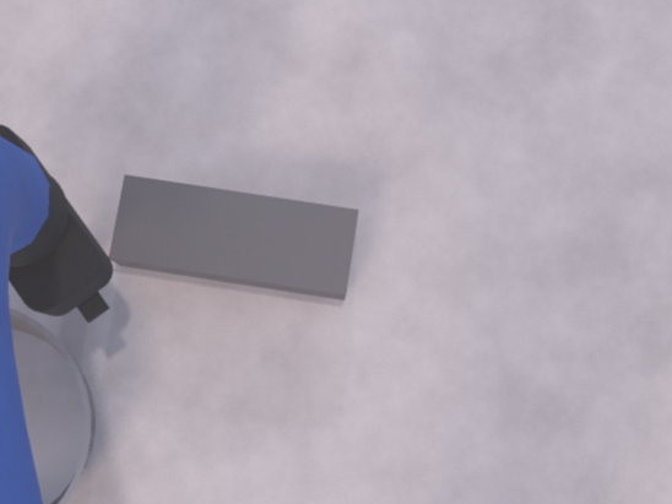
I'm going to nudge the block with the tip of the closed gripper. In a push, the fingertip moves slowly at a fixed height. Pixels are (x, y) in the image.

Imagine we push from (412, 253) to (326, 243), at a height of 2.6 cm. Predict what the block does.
It slides along with almost no turn.
